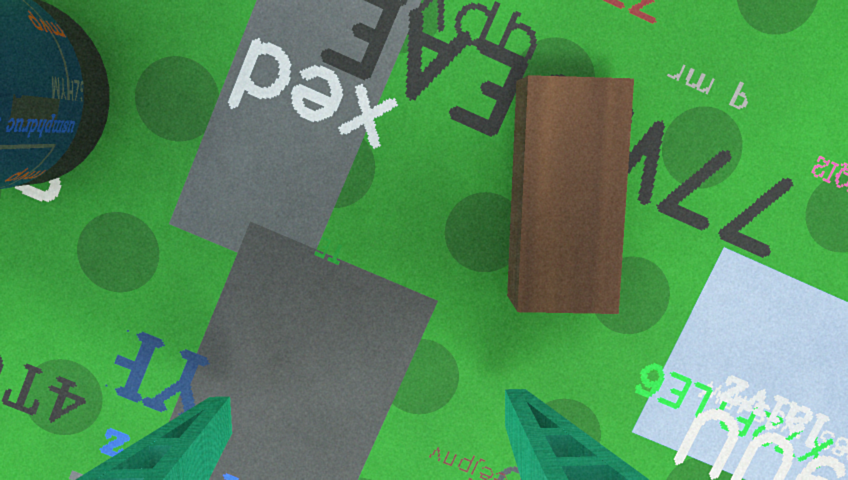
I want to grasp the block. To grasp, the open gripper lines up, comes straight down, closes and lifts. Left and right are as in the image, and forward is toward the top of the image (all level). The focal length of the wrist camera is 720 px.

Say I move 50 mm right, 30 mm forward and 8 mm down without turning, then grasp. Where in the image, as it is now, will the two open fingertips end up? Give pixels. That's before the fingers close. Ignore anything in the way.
(440, 281) and (704, 276)

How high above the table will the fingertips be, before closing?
14 mm

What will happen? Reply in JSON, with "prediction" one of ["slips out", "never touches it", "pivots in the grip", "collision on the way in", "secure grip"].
{"prediction": "secure grip"}

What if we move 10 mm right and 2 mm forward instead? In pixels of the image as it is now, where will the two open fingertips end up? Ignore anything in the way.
(272, 407) and (546, 400)
